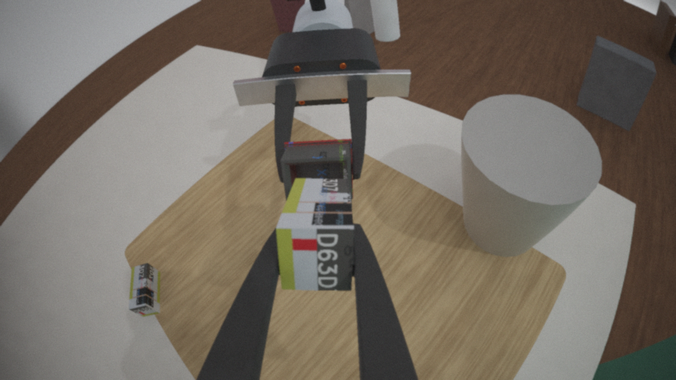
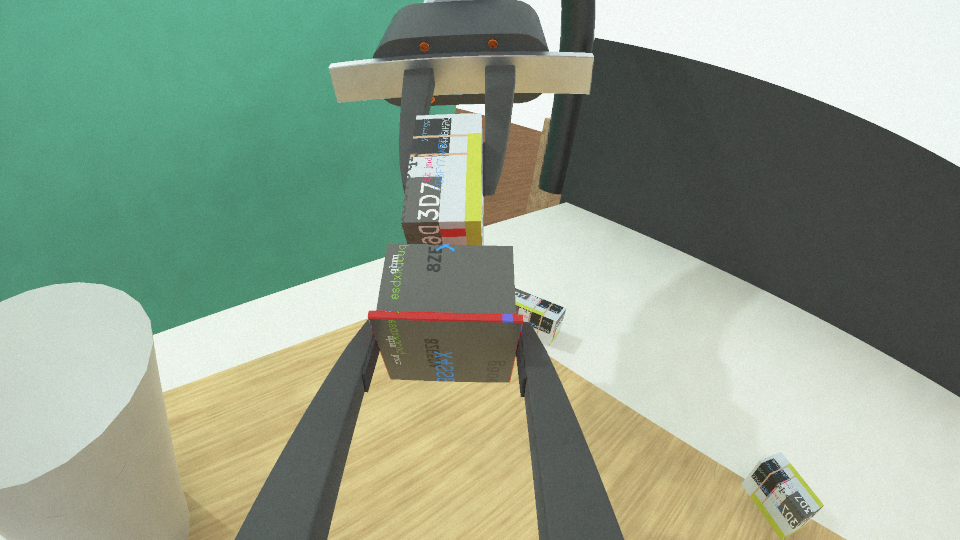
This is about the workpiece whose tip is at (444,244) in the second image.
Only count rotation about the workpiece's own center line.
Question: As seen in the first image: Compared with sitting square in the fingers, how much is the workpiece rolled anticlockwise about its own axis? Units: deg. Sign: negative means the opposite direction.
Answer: 0
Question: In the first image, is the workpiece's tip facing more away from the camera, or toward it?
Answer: away
